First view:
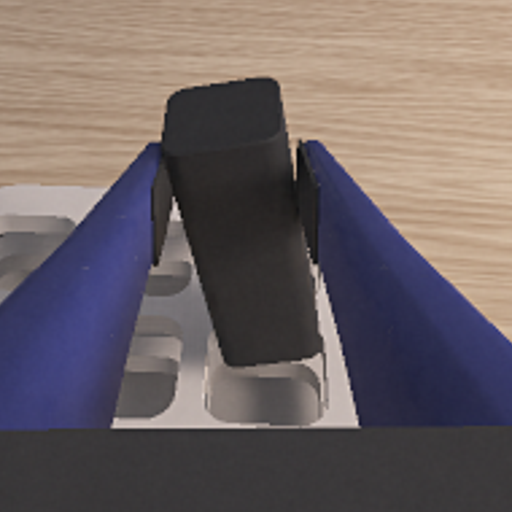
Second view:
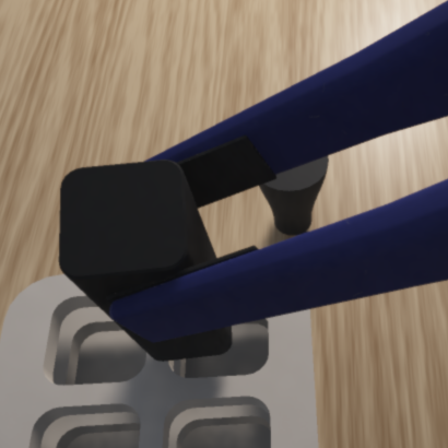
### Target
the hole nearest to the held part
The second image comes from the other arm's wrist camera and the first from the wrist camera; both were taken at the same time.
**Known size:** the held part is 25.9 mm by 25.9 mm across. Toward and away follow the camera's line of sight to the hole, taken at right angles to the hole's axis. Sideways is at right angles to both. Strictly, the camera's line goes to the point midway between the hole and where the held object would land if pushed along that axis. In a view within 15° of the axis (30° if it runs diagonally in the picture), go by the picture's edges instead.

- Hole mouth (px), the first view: [265, 368]
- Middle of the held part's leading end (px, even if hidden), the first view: [270, 324]
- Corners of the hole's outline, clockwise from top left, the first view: [210, 317], [323, 321], [329, 427], [199, 421]
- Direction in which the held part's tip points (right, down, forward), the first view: [0.17, 0.82, 0.54]
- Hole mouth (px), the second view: [219, 331]
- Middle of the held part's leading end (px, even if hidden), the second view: [189, 318]
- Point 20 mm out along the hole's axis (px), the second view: [209, 300]
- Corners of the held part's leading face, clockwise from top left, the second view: [148, 286], [226, 278], [231, 352], [150, 361]
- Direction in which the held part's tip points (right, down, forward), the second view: [-0.02, 0.33, 0.95]
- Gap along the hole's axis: 7.8 mm
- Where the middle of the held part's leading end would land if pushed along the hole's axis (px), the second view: [193, 330]
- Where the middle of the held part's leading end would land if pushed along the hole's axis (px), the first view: [269, 342]

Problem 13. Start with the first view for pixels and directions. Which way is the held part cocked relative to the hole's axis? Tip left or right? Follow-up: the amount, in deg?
10 degrees right

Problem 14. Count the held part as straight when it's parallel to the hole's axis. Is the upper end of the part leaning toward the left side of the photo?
Yes

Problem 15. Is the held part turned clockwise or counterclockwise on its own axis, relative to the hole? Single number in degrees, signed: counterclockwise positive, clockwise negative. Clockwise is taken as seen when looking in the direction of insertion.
3

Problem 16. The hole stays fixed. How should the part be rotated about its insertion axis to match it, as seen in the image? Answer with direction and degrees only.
clockwise 3 degrees

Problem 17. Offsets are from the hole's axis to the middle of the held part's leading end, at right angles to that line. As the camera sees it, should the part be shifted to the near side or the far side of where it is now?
the near side

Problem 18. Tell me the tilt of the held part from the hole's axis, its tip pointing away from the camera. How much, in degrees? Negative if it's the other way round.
-1

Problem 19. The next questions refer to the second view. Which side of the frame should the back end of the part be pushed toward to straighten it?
Right

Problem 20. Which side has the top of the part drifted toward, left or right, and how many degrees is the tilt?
Left, 4°
